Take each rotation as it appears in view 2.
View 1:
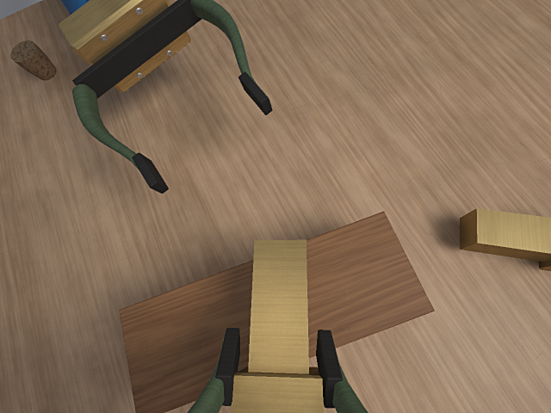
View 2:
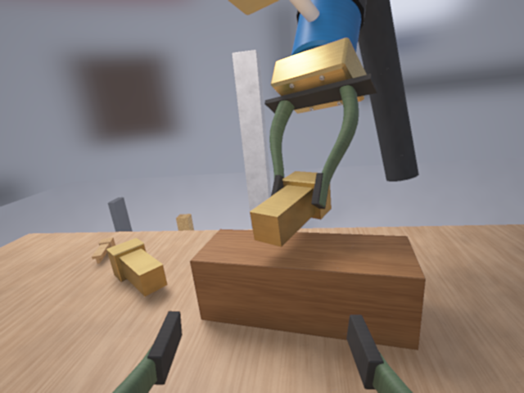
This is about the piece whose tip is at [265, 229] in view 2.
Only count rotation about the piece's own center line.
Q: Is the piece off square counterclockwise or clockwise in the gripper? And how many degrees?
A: 6° clockwise
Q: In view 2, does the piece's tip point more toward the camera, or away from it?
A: Toward
